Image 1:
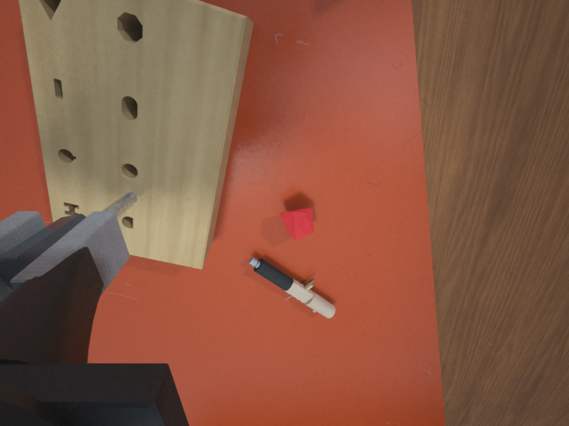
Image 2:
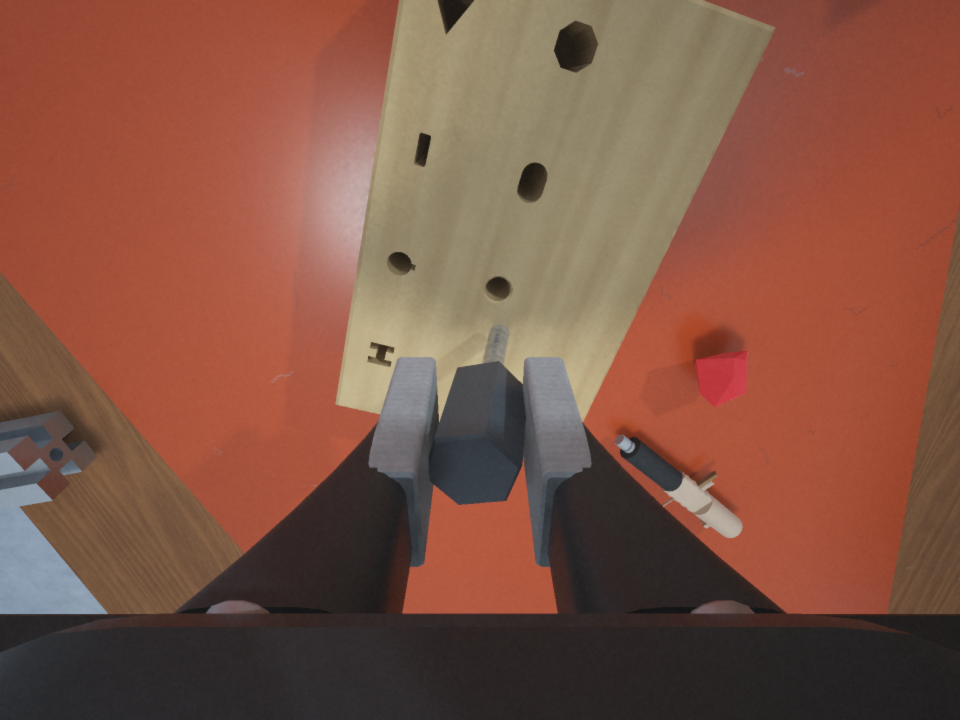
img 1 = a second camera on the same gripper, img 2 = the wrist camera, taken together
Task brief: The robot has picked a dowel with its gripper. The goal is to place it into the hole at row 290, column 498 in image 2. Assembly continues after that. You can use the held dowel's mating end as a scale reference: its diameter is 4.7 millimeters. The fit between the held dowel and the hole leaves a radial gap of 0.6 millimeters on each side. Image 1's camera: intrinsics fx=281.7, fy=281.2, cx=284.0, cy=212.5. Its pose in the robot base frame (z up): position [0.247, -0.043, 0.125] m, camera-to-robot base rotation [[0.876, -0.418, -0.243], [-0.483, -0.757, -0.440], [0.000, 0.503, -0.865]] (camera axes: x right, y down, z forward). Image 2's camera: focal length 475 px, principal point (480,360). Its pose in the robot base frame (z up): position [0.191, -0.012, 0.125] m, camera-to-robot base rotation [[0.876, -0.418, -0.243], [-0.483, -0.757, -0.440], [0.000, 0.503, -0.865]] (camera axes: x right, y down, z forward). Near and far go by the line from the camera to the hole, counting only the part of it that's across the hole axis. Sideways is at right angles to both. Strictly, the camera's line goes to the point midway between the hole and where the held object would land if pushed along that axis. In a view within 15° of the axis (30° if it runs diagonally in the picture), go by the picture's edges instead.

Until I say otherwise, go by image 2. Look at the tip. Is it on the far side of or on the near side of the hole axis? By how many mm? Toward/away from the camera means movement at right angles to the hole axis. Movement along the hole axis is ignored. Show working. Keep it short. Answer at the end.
Image 2: tip at (499,333), hole at (498,290)
Image 1: tip at (131,197), hole at (129,171)
Let g be the gap along the axis, d the offset away from image 2's camera, and s the offset to the right in image 2
s ≈ -0.5 mm
In image 2 it looks 9.9 mm out along the axis: 0.37 g + 0.93 d + 0.01 s = 9.9
In image 1 it looks 6.2 mm out along the axis: 0.58 g + 0.39 d - 0.71 s = 6.2
Solving: g = 4.0 mm, d = 9.1 mm
Final answer: 9.1 mm to the far side
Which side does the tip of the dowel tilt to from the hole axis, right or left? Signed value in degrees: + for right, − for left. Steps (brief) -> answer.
Tip at (499,333)
30 mm back along its center line: (483,410)
If it were straight, that would be at (505,411)
The difference has a component of 21.5 px left
At about 5.68 px/mm, that's 21.5 / 5.68 = 3.8 mm
Its rear end leans asin(3.8 / 30) = 7° that way, so its tip points right
Final answer: 7
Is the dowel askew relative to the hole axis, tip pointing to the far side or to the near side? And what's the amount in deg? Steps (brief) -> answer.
If it were straight, the dowel would be seen about 27° from end-on
It's seen about 27° from end-on
Its rear end leans 27 - 27 = 0°
Final answer: 0°
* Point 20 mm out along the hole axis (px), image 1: (99,194)
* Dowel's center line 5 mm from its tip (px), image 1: (123,203)
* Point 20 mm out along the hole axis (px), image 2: (501,329)
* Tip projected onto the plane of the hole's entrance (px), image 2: (498,326)
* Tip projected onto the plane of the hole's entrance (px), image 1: (136,192)
